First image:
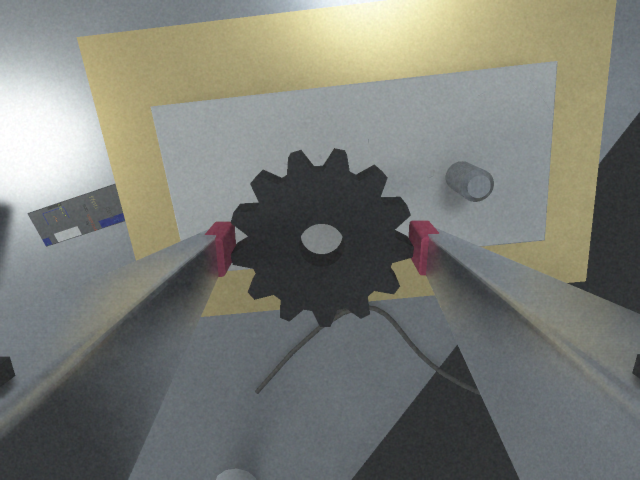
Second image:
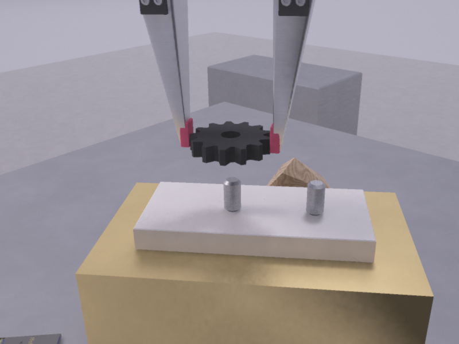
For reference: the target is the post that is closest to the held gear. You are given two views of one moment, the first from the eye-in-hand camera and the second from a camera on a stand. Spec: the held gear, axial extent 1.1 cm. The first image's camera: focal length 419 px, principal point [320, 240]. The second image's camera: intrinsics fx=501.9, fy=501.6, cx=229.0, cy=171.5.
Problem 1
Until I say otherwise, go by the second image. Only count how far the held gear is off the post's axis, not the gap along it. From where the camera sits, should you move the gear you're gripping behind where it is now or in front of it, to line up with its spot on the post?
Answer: Behind
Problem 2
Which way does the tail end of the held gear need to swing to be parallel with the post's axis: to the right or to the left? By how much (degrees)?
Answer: 0.0°
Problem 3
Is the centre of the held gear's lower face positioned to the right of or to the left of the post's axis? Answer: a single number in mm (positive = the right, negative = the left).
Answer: -0.5
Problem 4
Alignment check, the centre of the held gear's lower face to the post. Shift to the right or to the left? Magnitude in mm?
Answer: 0.5 mm right
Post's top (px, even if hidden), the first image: [320, 203]
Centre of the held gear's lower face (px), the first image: [321, 234]
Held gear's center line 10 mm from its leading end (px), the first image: [321, 244]
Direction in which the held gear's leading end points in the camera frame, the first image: [0.00, -0.32, 0.95]
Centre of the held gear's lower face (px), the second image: [230, 149]
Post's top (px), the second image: [232, 179]
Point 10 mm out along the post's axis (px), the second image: [231, 166]
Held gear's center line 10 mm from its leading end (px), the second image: [230, 135]
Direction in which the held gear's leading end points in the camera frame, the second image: [0.02, 0.91, 0.42]
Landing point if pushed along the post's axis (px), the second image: [231, 182]
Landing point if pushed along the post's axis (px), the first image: [321, 214]
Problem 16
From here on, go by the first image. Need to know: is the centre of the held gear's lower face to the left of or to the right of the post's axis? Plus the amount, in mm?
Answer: 0.6 mm right
